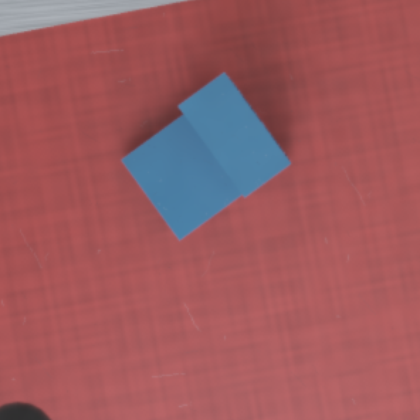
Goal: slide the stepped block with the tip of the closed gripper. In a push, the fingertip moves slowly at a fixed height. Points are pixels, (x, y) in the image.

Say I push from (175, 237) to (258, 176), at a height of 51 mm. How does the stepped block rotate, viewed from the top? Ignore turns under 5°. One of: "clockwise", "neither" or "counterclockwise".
counterclockwise
